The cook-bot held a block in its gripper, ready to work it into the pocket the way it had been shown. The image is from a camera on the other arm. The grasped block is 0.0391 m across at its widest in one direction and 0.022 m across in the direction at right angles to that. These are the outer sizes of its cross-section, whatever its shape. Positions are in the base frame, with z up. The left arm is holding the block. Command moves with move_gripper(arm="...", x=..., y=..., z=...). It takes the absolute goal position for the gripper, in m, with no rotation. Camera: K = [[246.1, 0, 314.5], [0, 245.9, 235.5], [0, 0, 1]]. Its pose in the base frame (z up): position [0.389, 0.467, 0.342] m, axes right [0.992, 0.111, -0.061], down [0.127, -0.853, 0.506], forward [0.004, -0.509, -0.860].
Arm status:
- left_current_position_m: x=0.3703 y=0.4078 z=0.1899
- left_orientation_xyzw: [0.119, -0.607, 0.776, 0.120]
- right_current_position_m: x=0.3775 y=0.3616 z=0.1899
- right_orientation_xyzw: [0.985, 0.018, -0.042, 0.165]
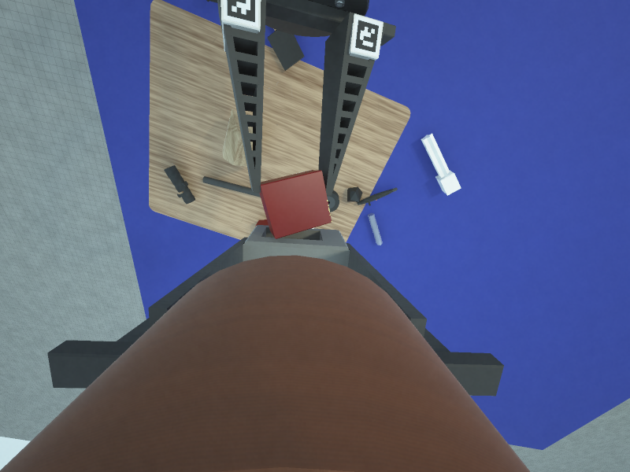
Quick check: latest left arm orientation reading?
[0.119, -0.607, 0.776, 0.120]

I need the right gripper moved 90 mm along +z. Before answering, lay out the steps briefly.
Now at x=0.3775 y=0.3616 z=0.1899
Move by x=0.0000 y=0.0000 z=0.0900
x: 0.3775 + 0.0000 = 0.3775
y: 0.3616 + 0.0000 = 0.3616
z: 0.1899 + 0.0900 = 0.2799
Final answer: move_gripper(arm="right", x=0.3775, y=0.3616, z=0.2799)
